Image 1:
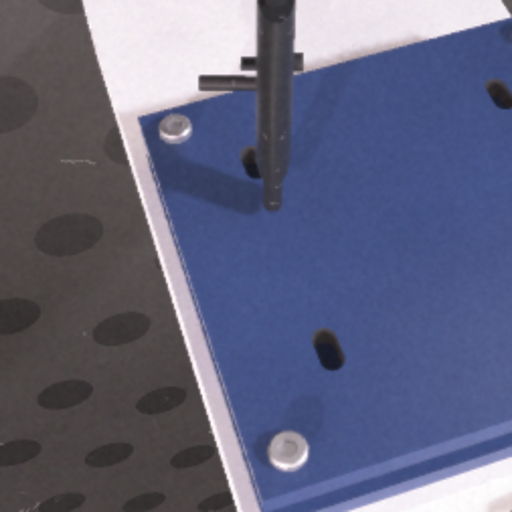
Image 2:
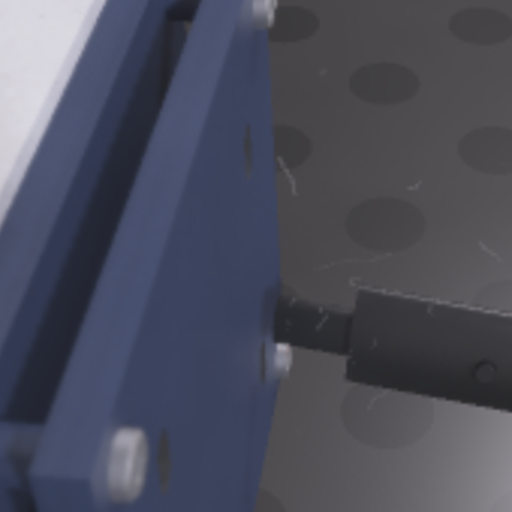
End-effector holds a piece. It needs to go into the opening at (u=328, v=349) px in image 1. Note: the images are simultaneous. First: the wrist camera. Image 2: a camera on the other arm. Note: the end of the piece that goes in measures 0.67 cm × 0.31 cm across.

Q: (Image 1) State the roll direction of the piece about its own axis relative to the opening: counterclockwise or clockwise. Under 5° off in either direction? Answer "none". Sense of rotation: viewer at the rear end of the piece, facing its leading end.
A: clockwise

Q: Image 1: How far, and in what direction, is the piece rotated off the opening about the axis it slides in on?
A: 18 degrees clockwise

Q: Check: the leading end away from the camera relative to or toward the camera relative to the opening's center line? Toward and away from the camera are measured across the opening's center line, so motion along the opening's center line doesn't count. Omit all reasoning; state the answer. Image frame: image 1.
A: away

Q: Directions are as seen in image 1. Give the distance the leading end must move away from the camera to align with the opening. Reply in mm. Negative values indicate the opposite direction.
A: -27

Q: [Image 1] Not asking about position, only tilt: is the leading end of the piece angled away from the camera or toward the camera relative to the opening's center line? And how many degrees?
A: 5° toward

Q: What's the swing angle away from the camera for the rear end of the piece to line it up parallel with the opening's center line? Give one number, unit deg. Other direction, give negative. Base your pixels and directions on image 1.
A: -5

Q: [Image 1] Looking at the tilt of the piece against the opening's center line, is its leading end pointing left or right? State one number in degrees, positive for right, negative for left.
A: -4

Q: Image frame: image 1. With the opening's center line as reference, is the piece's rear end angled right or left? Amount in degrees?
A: 4° right

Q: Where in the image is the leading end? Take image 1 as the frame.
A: [272, 197]

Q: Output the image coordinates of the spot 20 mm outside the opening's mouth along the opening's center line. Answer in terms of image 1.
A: [327, 276]

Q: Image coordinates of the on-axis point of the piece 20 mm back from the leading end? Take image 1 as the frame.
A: [274, 105]

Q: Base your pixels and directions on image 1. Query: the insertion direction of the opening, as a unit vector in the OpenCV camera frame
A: [0.04, 0.57, 0.82]

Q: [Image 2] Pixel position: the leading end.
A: [275, 318]

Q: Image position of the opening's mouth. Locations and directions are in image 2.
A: [248, 152]

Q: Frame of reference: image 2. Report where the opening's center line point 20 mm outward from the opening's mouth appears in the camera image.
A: [417, 164]

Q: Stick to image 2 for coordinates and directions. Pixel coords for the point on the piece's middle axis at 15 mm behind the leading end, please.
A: [387, 339]

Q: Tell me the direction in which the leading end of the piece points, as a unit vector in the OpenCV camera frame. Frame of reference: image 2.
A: [-0.98, -0.18, 0.07]

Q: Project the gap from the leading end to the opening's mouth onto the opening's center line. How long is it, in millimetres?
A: 2 mm

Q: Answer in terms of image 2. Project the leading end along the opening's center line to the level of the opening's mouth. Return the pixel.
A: [259, 317]

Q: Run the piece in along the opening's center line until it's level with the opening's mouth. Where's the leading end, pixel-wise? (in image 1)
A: [273, 205]
